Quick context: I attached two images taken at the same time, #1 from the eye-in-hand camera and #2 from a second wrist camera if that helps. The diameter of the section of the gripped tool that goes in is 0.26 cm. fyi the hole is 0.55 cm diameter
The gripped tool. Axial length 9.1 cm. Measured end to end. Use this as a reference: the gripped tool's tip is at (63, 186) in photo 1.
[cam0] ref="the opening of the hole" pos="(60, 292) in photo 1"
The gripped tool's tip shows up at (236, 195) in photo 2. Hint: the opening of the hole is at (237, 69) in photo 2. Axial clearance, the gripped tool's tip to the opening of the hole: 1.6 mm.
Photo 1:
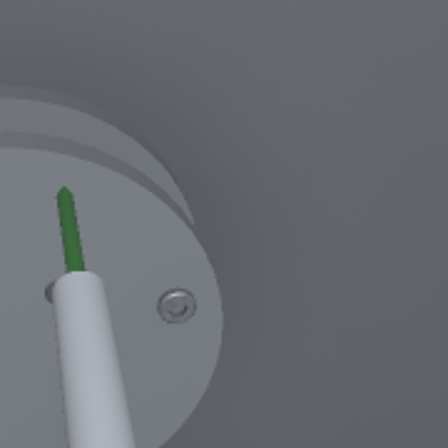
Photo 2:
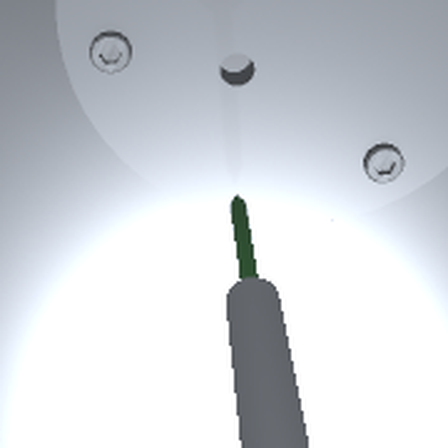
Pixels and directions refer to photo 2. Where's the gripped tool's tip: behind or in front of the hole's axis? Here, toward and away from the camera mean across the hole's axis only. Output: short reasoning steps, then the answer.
Photo 2: tip at (236, 195), hole at (237, 69)
Photo 1: tip at (63, 186), hole at (60, 292)
Let g be the gap along the axis, d the offset away from photo 2's camera, and s the offset to the right in photo 2
s ≈ -3.6 mm
In photo 2 it looks 20.4 mm out along the axis: 0.31 g + 0.95 d + 0.03 s = 20.4
In photo 1 it looks -17.4 mm out along the axis: 0.51 g - 0.86 d + 0.05 s = -17.4
Solving: g = 1.7 mm, d = 21.0 mm
Answer: Behind
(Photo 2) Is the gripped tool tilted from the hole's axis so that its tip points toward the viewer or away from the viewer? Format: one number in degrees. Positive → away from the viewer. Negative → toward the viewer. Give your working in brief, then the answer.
Tip at (236, 195)
50 mm back along its center line: (261, 359)
If it were straight, that would be at (261, 359)
The difference has a component of 0.0 px away from the viewer
At about 6.62 px/mm, that's 0.0 / 6.62 = 0.0 mm
Its back end leans asin(0.0 / 50) = 0° that way
Answer: 0
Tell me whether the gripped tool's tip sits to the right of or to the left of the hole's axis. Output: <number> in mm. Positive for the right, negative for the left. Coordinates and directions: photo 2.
-3.6
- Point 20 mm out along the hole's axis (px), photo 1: (68, 355)
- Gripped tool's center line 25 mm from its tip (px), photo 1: (74, 259)
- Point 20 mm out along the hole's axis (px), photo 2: (246, 112)
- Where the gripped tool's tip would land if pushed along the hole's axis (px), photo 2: (236, 191)
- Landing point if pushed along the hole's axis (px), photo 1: (62, 182)
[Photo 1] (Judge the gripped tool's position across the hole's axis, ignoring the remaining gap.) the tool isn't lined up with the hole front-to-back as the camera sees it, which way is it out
forward, toward the camera
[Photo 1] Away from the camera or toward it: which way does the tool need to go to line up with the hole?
away
